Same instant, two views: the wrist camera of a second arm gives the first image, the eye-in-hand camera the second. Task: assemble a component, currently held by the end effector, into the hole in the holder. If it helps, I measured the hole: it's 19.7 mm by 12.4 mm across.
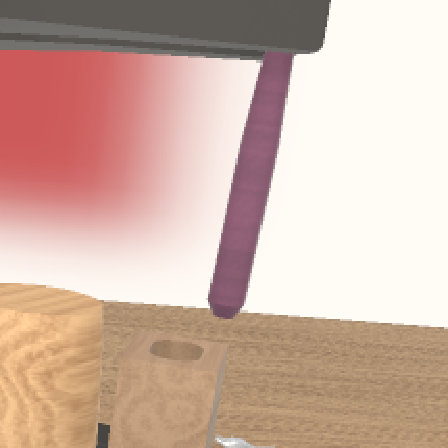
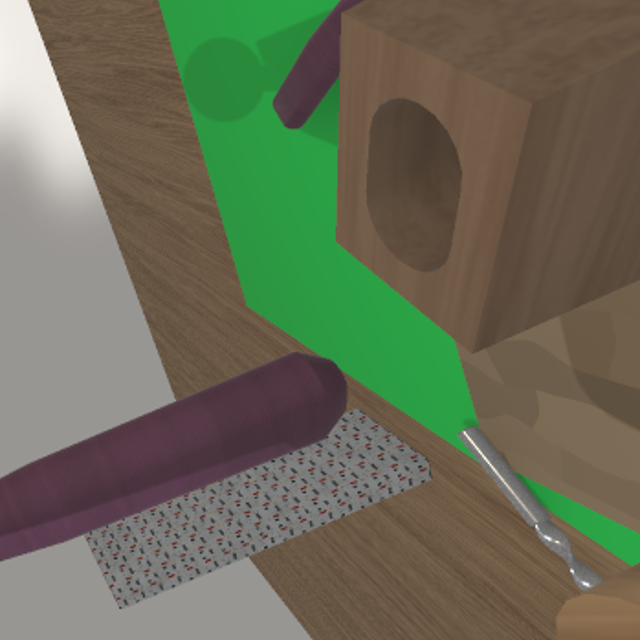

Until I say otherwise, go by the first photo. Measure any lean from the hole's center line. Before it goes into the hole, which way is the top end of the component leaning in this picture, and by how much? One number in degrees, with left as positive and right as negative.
-3°
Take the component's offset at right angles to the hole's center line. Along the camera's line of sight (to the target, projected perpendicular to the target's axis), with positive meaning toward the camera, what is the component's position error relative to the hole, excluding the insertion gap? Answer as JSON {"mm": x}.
{"mm": -38.4}
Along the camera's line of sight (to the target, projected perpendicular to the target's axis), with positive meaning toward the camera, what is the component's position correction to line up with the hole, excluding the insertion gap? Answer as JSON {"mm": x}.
{"mm": 38.4}
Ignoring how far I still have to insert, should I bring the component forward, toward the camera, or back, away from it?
I should bring it forward.
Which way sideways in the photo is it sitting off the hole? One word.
right
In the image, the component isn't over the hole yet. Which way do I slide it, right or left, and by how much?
Left, 10.1 mm
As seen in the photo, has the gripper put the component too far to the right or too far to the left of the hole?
It has put it too far to the right.
